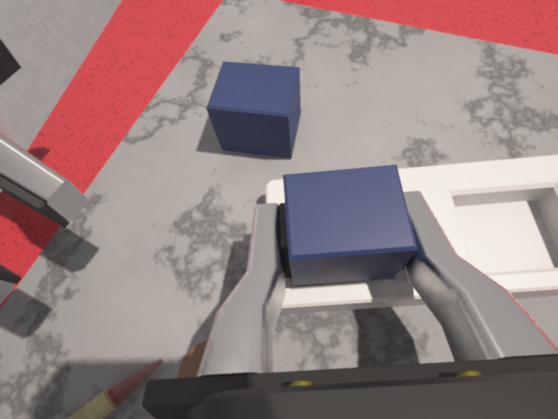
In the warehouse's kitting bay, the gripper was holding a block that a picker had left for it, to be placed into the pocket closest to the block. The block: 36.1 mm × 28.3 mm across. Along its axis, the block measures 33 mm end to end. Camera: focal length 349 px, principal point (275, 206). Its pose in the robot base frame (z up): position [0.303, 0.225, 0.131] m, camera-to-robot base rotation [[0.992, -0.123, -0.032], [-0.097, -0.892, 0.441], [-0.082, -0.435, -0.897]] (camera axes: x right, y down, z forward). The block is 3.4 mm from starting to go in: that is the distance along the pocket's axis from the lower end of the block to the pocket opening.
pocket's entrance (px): (342, 240)
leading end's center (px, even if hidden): (337, 245)
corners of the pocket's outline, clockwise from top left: (288, 207), (386, 199), (402, 277), (294, 285)
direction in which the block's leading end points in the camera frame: [0.09, 0.44, 0.90]
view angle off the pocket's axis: 21°
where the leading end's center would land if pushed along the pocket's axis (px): (337, 248)
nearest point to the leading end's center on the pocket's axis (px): (342, 237)
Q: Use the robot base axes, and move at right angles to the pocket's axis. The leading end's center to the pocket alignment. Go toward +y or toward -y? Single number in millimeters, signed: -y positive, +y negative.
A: -3.0
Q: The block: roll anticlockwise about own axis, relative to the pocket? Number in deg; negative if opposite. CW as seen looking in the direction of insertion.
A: 0
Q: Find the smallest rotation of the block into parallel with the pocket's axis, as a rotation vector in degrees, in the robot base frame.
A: [0, 0, 0]
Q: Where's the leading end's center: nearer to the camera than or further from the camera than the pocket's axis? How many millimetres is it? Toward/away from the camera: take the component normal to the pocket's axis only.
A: 3.8 mm nearer
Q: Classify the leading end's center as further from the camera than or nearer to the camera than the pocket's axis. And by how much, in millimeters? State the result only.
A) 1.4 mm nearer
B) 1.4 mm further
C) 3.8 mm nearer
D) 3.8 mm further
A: C
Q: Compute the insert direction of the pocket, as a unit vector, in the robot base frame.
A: [0.00, 0.00, -1.00]
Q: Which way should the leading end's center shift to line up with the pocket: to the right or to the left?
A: right
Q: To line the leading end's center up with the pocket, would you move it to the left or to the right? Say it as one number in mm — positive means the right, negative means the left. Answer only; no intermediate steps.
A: 1.2
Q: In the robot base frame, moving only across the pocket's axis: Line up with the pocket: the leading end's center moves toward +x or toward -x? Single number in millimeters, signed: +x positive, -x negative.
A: 2.5
